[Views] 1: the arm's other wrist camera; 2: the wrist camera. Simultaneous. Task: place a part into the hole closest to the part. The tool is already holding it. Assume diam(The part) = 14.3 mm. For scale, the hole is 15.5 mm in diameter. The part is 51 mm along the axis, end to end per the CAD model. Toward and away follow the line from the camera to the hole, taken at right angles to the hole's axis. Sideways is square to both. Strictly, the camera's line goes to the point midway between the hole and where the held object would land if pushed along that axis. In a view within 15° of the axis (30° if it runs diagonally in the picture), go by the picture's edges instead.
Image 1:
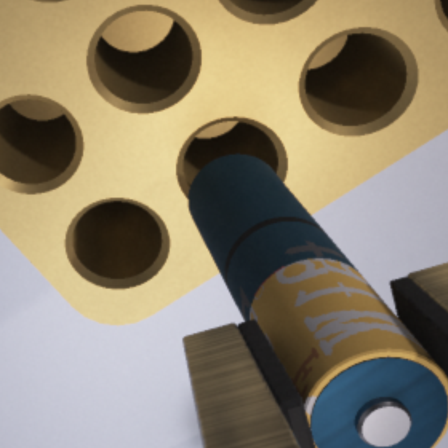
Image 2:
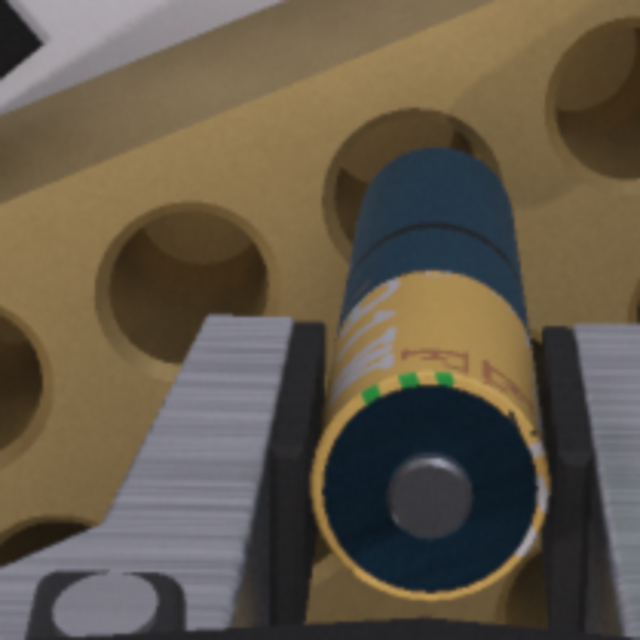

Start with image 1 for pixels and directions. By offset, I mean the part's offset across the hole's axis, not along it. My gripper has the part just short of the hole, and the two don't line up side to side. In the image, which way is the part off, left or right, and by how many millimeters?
Left, 1.3 mm

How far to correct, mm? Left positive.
-1.3 mm

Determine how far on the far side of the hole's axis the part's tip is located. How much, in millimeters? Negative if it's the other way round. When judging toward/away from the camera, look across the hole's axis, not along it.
0.3

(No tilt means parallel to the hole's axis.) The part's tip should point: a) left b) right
b

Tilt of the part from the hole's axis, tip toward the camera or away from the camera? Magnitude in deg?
0°

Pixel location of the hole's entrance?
(231, 167)

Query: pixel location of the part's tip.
(233, 196)

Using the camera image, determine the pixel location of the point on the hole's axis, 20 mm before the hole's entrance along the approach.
(255, 227)

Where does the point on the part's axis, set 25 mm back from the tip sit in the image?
(288, 279)

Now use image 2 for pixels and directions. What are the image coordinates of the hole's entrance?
(413, 198)

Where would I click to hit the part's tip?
(436, 222)

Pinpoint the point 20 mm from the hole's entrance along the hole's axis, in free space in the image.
(434, 266)

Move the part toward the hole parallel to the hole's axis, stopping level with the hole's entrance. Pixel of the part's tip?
(426, 194)

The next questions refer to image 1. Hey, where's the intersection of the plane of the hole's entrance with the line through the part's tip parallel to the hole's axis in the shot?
(224, 172)
